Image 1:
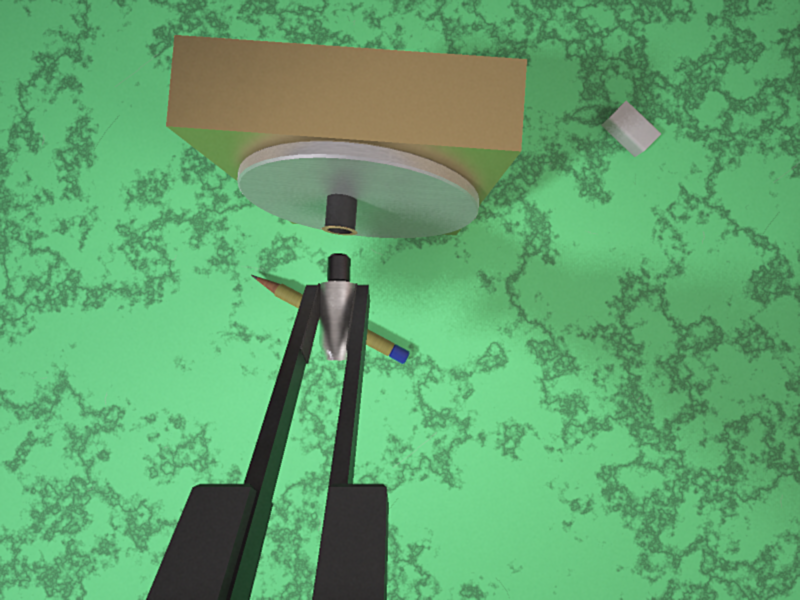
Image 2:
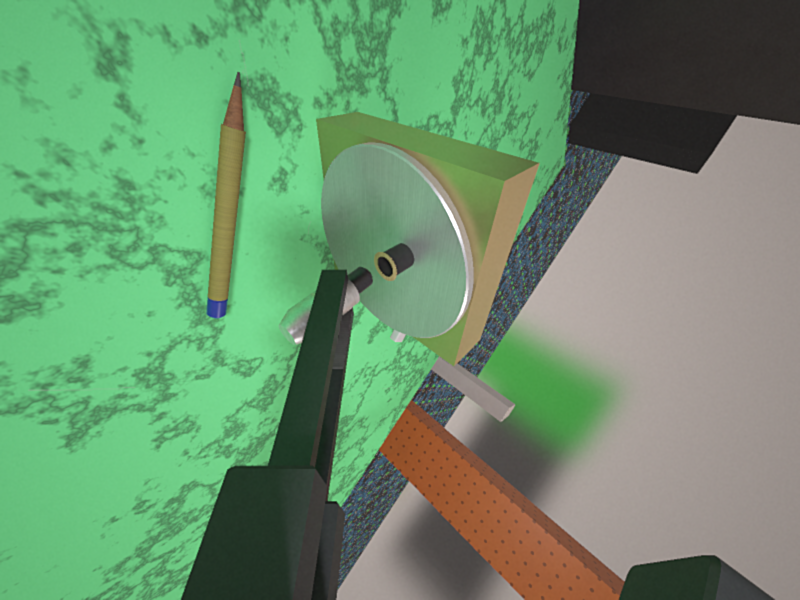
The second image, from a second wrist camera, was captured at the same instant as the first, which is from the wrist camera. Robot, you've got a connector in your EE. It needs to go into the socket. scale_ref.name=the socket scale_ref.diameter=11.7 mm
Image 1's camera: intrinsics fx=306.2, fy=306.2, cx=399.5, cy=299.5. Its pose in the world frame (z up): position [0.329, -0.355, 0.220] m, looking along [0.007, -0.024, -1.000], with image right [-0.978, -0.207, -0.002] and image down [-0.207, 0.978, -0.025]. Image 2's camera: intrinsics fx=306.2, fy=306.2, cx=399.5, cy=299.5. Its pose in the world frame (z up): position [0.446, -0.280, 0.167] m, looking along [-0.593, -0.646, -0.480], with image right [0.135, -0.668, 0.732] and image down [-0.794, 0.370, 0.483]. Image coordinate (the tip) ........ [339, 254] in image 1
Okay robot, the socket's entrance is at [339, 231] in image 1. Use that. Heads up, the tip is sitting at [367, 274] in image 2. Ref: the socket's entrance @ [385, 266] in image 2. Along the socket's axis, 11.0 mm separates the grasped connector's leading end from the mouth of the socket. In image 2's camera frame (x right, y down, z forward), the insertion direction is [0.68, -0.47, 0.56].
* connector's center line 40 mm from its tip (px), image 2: [304, 322]
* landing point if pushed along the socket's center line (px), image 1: [341, 232]
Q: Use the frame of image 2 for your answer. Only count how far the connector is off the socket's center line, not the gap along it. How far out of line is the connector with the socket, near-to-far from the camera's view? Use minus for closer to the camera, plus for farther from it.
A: +1 mm
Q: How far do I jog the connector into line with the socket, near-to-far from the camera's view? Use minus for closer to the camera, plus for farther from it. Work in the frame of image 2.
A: -1 mm
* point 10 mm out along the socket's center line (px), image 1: [338, 252]
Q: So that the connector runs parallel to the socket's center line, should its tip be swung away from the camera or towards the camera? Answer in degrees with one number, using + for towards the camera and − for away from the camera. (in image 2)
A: 0
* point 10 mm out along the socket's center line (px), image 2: [371, 274]
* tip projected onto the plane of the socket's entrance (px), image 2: [382, 265]
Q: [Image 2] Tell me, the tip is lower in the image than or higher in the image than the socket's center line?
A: higher
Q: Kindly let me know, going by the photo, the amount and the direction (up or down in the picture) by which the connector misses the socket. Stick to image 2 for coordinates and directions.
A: Up, 1 mm
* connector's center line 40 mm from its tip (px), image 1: [337, 339]
